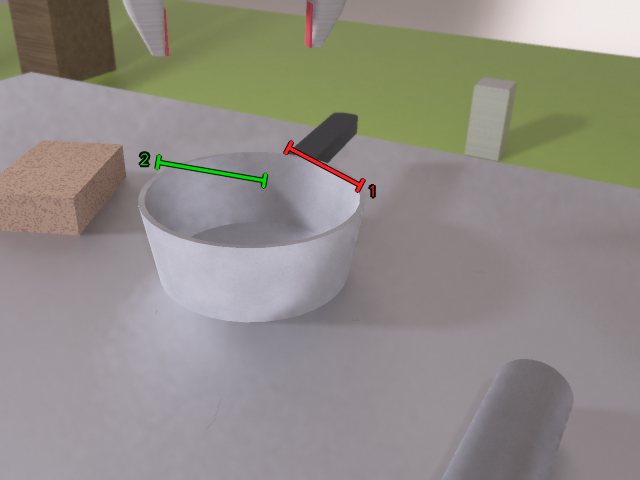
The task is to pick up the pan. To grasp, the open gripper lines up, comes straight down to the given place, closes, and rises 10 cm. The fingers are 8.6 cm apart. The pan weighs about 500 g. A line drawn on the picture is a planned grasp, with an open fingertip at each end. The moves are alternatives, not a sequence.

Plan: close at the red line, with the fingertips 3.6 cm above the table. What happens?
It swings in the fingers, since they grip too far from its center of mass.

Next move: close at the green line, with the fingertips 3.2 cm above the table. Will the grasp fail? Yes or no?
Yes
